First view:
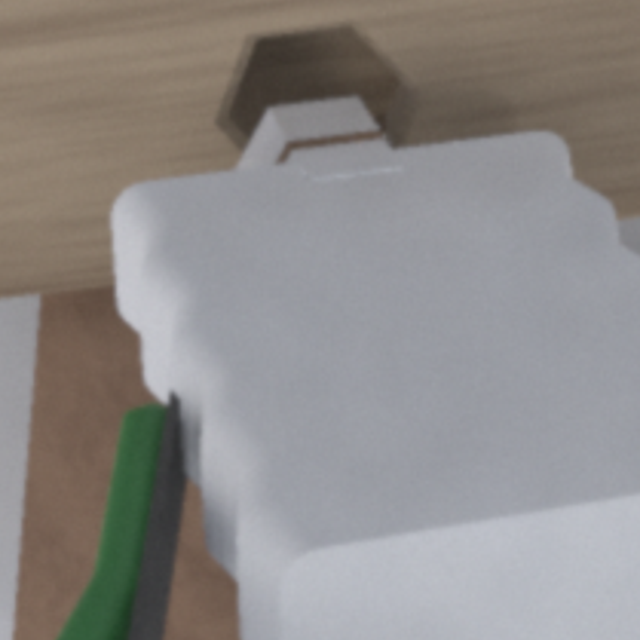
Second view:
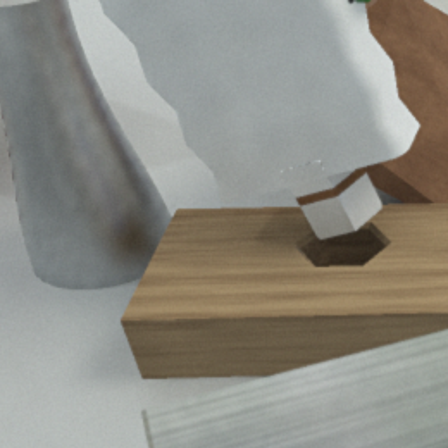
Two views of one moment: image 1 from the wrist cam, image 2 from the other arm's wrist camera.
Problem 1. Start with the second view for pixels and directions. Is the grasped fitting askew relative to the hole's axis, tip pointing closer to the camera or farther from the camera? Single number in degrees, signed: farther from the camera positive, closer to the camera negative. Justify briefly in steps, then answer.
If it were straight, the grasped fitting would be seen about 62° from end-on
It's seen about 67° from end-on
Its back end leans 67 - 62 = 5° farther from the camera, so its tip points closer to the camera
Final answer: -5
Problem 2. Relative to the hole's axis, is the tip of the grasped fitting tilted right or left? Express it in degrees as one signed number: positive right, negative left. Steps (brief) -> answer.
Tip at (347, 217)
30 mm back along its center line: (265, 61)
If it were straight, that would be at (322, 52)
The difference has a component of 57.8 px left
At about 6.21 px/mm, that's 57.8 / 6.21 = 9.3 mm
Its back end leans asin(9.3 / 30) = 18° that way, so its tip points right
Final answer: 18
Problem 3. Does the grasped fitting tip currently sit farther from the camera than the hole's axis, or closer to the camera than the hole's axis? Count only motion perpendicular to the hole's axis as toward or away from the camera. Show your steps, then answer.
The second view: tip at (347, 217), hole at (342, 243)
The first view: tip at (313, 168), hole at (318, 109)
Let g be the gap along the axis, d the offset away from the second view's camera, and s the offset to the right in the second view
s ≈ 1.6 mm
In the second view it looks 4.7 mm out along the axis: 0.87 g + 0.5 d = 4.7
In the first view it looks 0.4 mm across the axis (right is positive): 0.5 d - 0.87 s = 0.4
Solving: g = 3.3 mm, d = 3.6 mm
Final answer: farther
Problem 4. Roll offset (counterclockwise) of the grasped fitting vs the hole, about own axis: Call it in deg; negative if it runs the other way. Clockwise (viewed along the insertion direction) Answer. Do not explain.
-10
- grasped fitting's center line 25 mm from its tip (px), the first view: (391, 310)
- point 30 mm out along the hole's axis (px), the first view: (287, 295)
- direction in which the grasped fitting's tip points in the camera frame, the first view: [-0.29, -0.46, 0.84]
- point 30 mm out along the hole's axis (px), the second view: (316, 81)
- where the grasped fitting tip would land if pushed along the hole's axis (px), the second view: (349, 232)
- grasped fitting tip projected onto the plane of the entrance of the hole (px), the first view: (316, 150)
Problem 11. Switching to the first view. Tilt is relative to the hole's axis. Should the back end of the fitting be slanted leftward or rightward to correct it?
It should be slanted leftward.
